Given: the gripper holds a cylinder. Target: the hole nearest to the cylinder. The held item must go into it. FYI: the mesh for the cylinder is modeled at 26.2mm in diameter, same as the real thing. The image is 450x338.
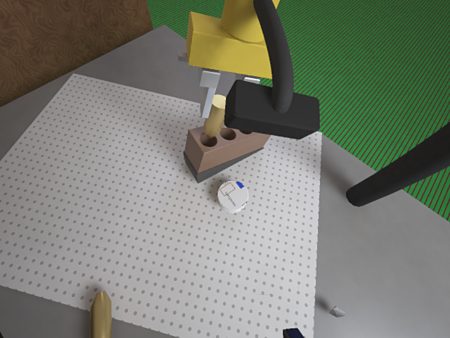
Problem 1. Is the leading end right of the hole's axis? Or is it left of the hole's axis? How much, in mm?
0 mm

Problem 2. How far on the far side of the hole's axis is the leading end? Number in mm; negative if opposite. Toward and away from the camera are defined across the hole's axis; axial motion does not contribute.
1

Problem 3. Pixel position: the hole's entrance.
(208, 139)

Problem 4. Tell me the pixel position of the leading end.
(209, 135)

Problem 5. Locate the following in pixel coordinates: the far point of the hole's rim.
(210, 133)

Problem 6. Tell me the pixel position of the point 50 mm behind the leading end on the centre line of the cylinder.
(217, 111)

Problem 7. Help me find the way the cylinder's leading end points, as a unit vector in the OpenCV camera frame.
[-0.27, 0.52, 0.81]

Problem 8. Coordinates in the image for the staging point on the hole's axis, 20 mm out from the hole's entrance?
(211, 131)

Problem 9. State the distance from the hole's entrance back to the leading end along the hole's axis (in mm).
9 mm

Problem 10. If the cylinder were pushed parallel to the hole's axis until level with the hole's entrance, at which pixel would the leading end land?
(208, 139)
